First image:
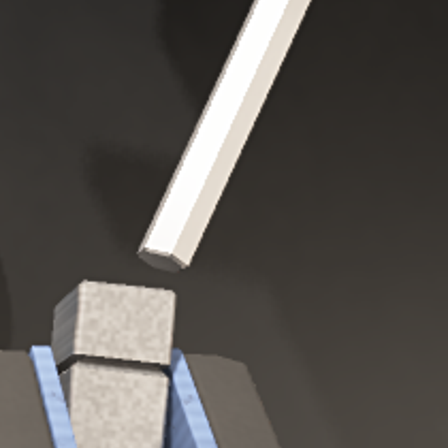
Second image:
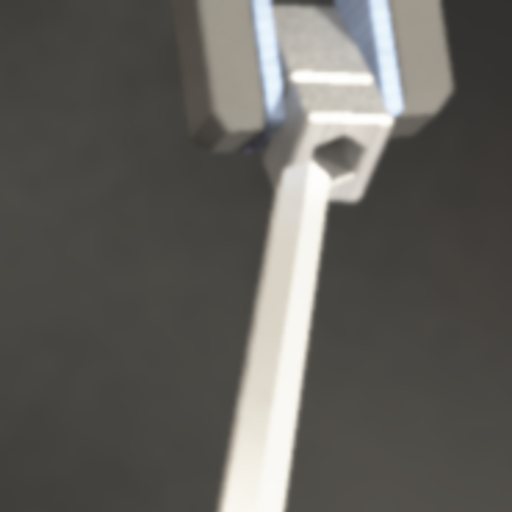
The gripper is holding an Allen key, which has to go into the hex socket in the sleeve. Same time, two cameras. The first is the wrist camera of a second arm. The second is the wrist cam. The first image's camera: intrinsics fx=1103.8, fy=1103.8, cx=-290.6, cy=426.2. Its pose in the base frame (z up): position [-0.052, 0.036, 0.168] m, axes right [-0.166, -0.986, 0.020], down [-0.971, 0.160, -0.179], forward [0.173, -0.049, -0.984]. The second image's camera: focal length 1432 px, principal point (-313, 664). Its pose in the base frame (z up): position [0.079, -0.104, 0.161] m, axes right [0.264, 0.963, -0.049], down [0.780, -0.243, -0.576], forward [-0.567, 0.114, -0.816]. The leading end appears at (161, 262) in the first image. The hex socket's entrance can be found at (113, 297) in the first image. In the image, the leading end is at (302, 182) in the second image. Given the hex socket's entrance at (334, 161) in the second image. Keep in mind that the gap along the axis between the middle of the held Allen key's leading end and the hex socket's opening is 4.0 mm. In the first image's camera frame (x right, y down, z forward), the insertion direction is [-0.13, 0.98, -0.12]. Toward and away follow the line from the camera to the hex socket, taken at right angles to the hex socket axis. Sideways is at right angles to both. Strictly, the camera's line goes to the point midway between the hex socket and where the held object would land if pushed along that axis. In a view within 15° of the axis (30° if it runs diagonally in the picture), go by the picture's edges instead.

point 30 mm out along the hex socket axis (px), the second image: (417, 347)
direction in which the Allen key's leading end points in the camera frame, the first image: [-0.43, 0.90, -0.06]
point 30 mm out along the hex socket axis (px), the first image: (139, 4)
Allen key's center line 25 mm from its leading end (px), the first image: (266, 34)
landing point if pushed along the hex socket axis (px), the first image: (157, 302)
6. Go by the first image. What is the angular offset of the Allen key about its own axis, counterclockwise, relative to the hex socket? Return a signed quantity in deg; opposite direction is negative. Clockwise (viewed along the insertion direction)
0.0
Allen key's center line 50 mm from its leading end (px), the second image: (252, 493)
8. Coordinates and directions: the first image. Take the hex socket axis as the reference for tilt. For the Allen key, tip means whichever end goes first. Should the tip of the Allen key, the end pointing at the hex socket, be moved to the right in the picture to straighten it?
Yes
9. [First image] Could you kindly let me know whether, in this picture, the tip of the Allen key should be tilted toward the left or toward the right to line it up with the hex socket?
The tip should be tilted toward the right.
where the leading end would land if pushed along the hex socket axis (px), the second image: (293, 160)
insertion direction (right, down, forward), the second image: [0.03, -0.78, 0.62]
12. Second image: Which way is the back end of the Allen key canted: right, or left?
It's canted left.
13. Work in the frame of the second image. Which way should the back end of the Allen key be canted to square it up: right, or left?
It should be canted right.
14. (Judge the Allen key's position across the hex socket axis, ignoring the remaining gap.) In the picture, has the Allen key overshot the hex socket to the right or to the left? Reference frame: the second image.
It has overshot to the left.
